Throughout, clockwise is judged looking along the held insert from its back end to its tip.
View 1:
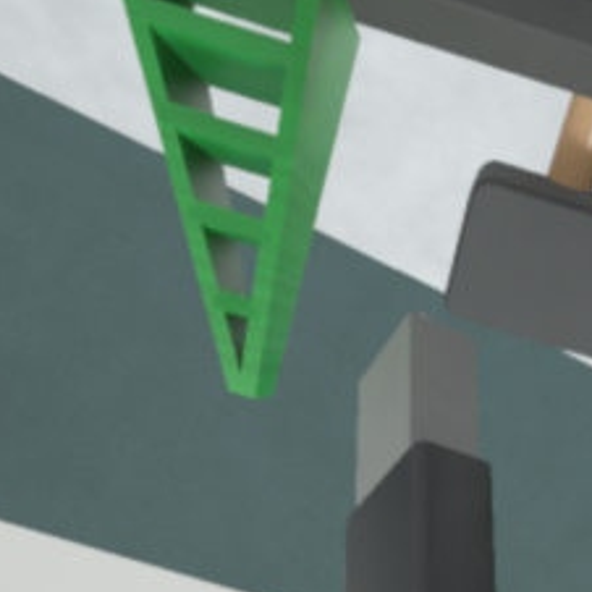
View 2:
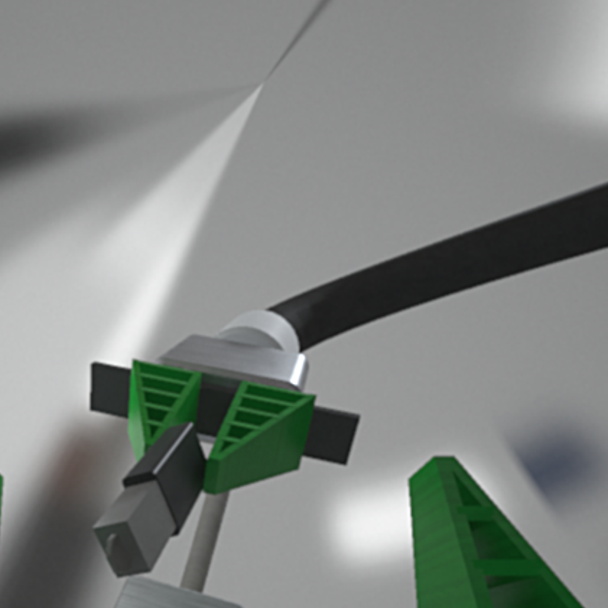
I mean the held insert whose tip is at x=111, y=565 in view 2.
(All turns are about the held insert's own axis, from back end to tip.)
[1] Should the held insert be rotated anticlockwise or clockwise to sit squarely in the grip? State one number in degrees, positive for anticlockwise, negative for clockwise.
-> 28
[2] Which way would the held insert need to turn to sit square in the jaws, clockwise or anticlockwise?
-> anticlockwise
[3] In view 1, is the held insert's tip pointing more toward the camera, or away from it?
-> away
